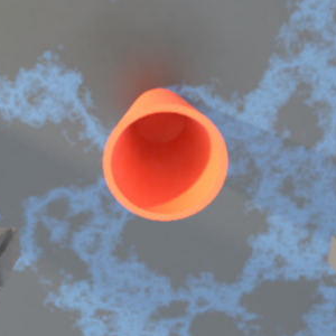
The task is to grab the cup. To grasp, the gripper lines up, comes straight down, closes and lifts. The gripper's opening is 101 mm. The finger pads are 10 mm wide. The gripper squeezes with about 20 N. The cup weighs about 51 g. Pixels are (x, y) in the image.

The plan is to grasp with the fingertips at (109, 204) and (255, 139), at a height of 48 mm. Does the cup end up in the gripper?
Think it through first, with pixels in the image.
Way in: clear.
The fingers overlap it by 49 mm from their tips.
Width at the pads: 52 mm
Once gripped, the pads press on it about 20° from head-on.
Weight: about 51 g
Center of mass: (162, 136), 25 mm horizontally from the middle of where it's gripped
The pads can hold that.
Answer: Yes.
